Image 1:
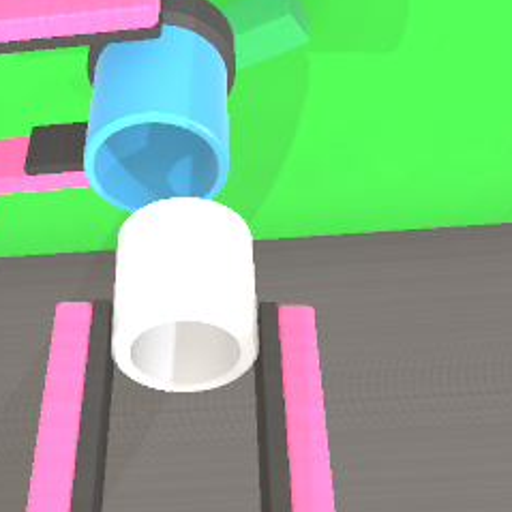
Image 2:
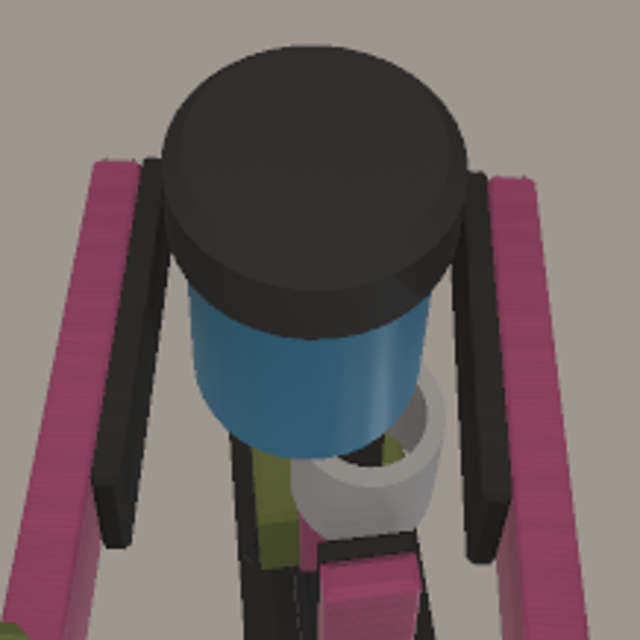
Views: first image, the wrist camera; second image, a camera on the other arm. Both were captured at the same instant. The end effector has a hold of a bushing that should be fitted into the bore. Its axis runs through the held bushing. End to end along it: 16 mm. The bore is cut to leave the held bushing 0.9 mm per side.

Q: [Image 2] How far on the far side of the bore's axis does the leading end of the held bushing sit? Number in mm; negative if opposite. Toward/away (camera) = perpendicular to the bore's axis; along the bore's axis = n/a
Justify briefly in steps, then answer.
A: Image 2: leading end at x=369, y=410, bore at x=306, y=352
Image 1: leading end at x=184, y=243, bore at x=156, y=168
Let g be the gap along the axis, d the offset away from image 2's camera, and s the offset to the right in image 2
s ≈ 6.7 mm
In image 2 it looks 5.7 mm out along the axis: 0.51 g - 0.86 d + 0.04 s = 5.7
In image 1 it looks 9.1 mm out along the axis: 0.71 g - 0.18 d - 0.68 s = 9.1
Solving: g = 20.8 mm, d = 6.0 mm
So: 6.0
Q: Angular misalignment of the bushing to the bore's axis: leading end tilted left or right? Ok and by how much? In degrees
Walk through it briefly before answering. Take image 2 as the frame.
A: Leading end at x=369, y=410
10 mm back along its center line: x=364, y=453
If it were straight, that would be at x=364, y=454
The difference has a component of 0.2 px left
At about 8.8 px/mm, that's 0.2 / 8.8 = 0.0 mm
Its back end leans asin(0.0 / 10) = 0° that way
So: 0°
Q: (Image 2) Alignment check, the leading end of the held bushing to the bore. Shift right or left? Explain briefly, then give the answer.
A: Leading end at x=369, y=410, bore at x=306, y=352
Gap along the axis ≈ 20.9 mm
Pushed straight in, it lands at x=380, y=303
Its miss has a component of 69.9 px right
Scale that way ≈ 10.39 px/mm
Offset = 69.9 / 10.39 = 6.7 mm
So: Left
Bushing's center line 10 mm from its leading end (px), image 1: x=185, y=308
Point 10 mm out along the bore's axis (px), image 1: x=153, y=219
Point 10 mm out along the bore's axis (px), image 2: x=304, y=405
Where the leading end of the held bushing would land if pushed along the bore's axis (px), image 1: x=187, y=130
